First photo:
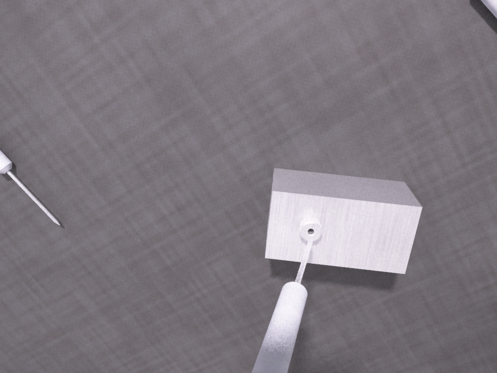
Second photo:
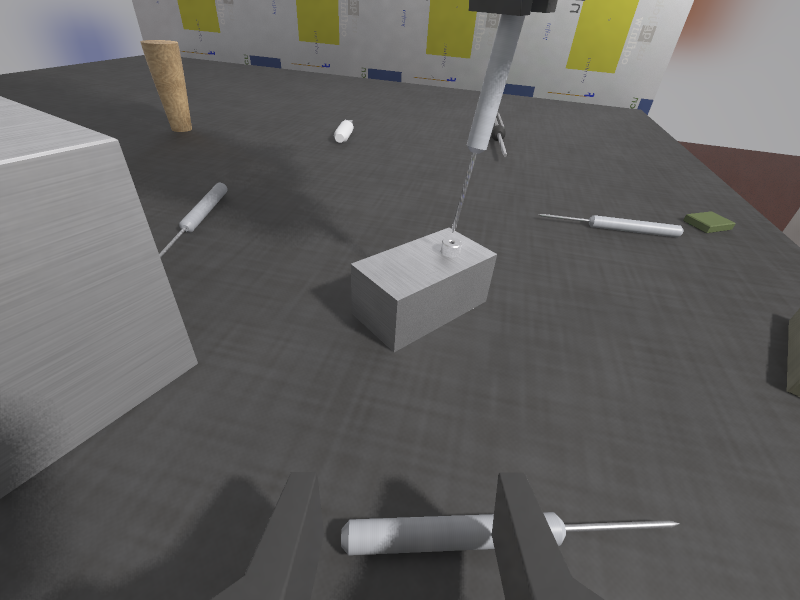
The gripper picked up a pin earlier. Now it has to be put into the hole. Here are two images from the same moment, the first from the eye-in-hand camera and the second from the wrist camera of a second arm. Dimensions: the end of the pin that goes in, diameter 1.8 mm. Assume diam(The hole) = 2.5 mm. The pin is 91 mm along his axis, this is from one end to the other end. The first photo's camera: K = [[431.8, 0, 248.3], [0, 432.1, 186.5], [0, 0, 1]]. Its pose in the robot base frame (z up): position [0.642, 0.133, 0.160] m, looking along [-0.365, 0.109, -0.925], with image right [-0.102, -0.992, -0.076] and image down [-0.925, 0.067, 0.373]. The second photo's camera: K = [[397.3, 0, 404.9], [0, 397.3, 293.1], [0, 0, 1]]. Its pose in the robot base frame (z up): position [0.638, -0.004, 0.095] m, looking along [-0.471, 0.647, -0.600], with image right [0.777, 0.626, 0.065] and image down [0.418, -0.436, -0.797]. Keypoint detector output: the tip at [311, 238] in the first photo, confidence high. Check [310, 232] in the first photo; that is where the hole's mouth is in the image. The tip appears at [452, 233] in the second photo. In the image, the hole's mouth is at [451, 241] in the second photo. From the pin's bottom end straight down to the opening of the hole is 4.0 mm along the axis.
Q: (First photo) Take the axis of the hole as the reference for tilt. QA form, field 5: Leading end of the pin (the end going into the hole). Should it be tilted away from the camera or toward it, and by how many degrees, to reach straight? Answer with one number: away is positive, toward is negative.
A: -2°

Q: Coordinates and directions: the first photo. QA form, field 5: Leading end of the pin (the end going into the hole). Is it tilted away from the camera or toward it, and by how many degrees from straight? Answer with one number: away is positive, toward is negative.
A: 2°

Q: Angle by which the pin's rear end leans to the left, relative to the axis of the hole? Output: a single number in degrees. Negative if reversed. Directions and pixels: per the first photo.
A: 11
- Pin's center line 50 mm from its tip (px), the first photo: [284, 324]
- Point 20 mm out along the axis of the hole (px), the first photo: [314, 260]
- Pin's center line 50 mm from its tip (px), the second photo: [488, 104]
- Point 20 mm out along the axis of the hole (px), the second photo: [458, 197]
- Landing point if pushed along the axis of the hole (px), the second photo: [451, 241]
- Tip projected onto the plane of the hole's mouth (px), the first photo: [310, 233]

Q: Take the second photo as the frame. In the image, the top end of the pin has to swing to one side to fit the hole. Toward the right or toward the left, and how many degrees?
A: Toward the left, 7°

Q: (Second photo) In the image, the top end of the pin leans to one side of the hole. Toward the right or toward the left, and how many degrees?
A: Toward the right, 7°
